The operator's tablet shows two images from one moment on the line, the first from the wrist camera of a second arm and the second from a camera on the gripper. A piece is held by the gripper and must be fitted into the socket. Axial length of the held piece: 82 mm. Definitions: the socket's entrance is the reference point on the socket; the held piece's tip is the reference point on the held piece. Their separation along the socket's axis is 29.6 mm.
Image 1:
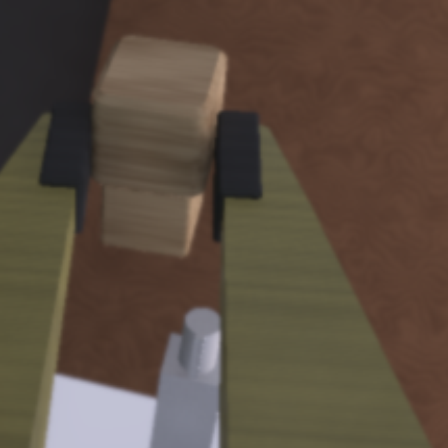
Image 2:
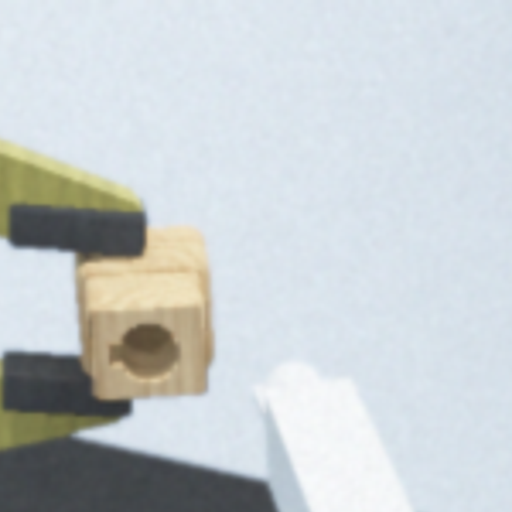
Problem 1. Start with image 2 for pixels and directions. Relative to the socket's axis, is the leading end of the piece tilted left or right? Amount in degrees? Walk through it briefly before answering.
Leading end at (291, 388)
20 mm back along its center line: (328, 480)
If it were straight, that would be at (311, 470)
The difference has a component of 16.4 px right
At about 10.36 px/mm, that's 16.4 / 10.36 = 1.6 mm
Its tail end leans asin(1.6 / 20) = 5° that way, so its leading end points left
So: 5° left

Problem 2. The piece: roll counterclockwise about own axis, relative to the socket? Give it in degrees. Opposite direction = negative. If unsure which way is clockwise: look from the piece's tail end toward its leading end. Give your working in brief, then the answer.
Across its leading end, its midline runs from (258, 392) to (324, 385)
Matched to the socket, that would run from (258, 391) to (324, 385)
So it's rolled about 1° counterclockwise
So: 1

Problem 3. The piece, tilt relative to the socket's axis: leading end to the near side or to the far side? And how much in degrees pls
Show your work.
If it were straight, the piece would be seen about 23° from end-on
It's seen about 28° from end-on
Its tail end leans 28 - 23 = 5° to the far side, so its leading end points to the near side
So: 5° to the near side

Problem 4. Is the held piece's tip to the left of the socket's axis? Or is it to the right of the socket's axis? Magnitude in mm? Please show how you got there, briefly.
Leading end at (291, 388), socket at (149, 353)
Gap along the axis ≈ 29.6 mm
Pushed straight in, it lands at (267, 289)
Its miss has a component of 127.0 px right
Scale that way ≈ 8.53 px/mm
Offset = 127.0 / 8.53 = 14.9 mm
So: 14.9 mm right

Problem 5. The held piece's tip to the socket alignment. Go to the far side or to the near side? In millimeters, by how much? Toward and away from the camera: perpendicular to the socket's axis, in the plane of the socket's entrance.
5.3 mm to the far side

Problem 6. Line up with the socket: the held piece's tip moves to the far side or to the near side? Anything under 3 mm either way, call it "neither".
far side
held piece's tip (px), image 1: (203, 321)
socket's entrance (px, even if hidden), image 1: (152, 221)
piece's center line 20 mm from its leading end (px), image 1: (189, 400)
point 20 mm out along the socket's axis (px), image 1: (145, 329)
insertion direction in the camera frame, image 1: [0.01, -0.82, -0.57]
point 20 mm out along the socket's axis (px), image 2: (155, 421)
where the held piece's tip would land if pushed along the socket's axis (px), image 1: (218, 169)

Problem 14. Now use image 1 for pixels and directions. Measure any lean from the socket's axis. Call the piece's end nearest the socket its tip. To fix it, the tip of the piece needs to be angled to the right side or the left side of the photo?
It needs to be angled to the left side.

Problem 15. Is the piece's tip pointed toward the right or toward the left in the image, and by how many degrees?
Toward the right, 3°
